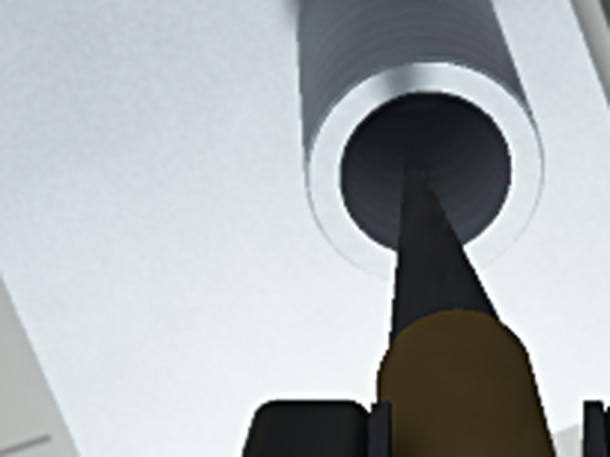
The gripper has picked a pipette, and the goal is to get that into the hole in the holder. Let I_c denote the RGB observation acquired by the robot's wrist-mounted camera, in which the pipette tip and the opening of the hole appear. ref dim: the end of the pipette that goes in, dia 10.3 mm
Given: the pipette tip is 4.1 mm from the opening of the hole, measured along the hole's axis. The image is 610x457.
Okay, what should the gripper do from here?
It's lined up and straight, so guide it straight in.
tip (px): (414, 178)
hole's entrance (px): (425, 173)
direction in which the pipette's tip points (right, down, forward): [-0.13, -0.18, 0.97]
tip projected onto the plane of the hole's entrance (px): (411, 163)
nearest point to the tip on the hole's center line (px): (429, 189)
